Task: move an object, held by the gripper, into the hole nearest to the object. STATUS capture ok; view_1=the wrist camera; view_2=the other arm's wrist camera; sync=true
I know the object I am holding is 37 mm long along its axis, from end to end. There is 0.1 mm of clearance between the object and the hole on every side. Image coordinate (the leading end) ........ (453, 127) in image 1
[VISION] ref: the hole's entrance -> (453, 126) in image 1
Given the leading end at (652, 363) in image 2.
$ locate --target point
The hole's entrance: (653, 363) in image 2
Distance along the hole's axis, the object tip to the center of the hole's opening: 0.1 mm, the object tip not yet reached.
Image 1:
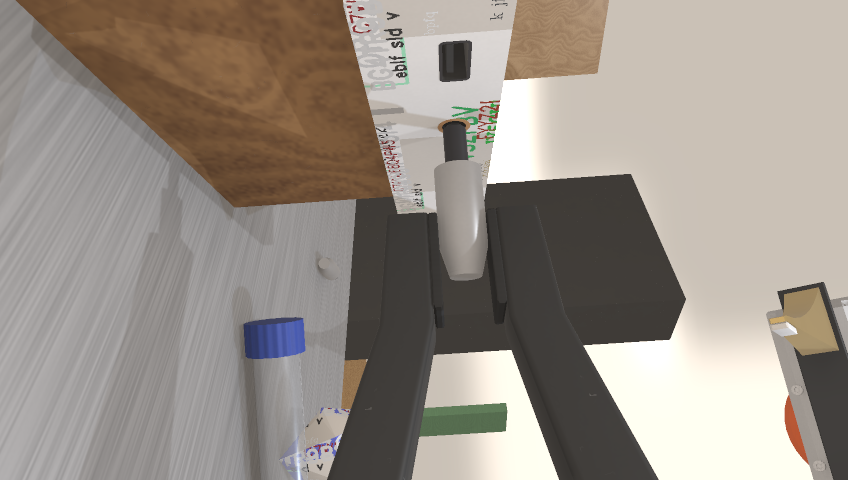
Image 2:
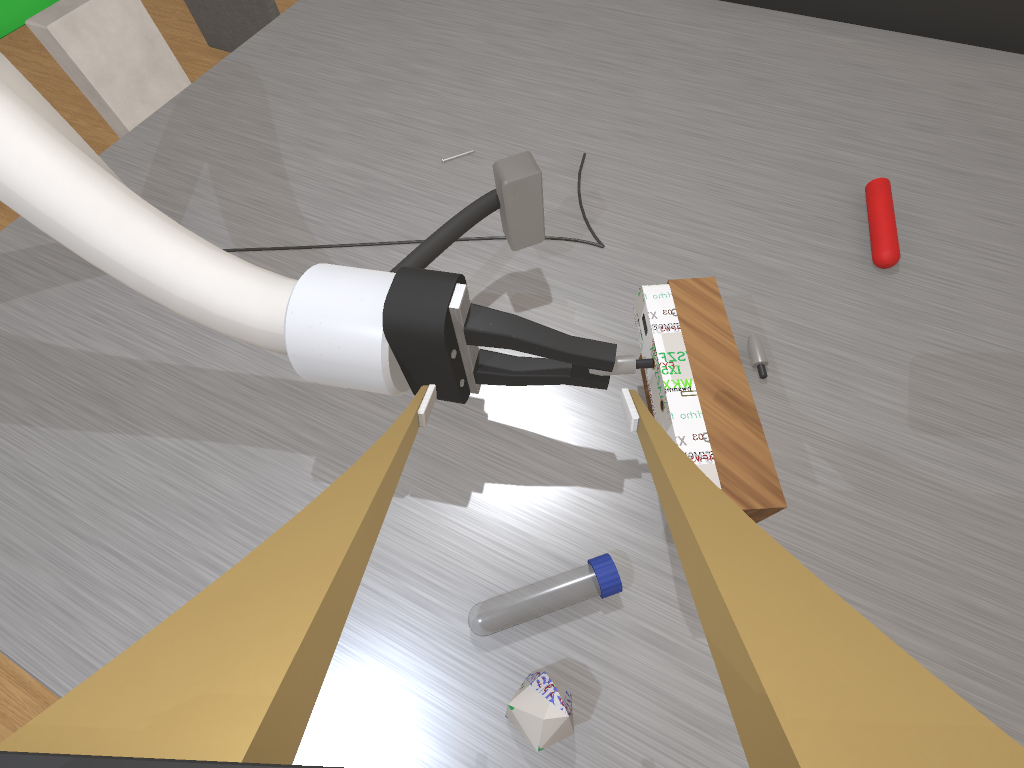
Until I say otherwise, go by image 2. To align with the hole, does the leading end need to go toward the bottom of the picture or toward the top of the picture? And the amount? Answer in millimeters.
0.0 mm
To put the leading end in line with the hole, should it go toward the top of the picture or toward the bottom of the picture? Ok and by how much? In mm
0.0 mm
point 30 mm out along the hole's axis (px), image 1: (463, 247)
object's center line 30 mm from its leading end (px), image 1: (463, 248)
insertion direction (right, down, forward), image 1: [-0.06, -0.96, 0.28]
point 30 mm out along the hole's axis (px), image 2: (601, 366)
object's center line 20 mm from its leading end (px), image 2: (618, 365)
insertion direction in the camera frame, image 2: [1.00, -0.06, -0.01]
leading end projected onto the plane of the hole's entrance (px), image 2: (653, 363)
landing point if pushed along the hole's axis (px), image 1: (453, 126)
